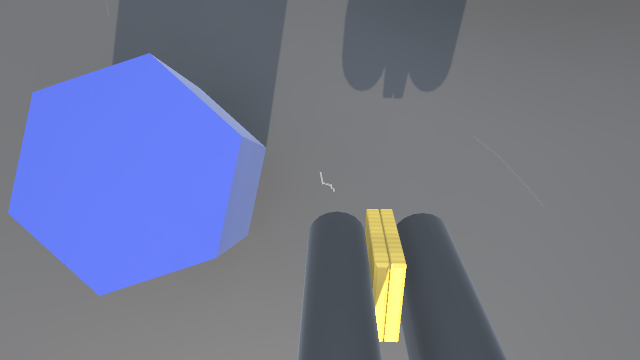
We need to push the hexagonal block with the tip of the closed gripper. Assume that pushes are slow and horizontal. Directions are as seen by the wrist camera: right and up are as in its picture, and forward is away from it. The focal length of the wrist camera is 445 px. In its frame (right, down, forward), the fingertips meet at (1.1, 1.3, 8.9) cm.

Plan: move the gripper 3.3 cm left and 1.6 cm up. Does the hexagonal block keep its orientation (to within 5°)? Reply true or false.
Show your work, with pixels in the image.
The push goes from (376, 243) to (213, 161).
In the image, it goes mostly left.
The center of mass is at (157, 175). Projected to the push's height, it's at (139, 175).
The push's line passes above the center of mass.
Pushing left, above the center of mass, turns it counterclockwise.
Answer: false
